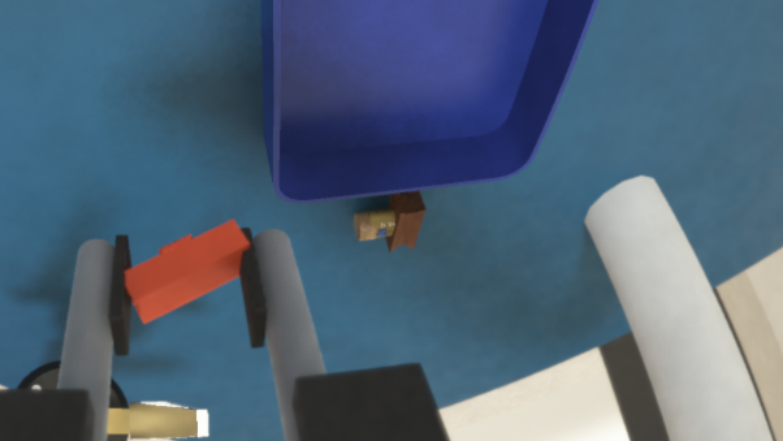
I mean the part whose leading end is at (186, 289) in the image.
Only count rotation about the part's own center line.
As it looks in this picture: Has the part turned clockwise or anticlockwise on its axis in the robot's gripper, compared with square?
Anticlockwise
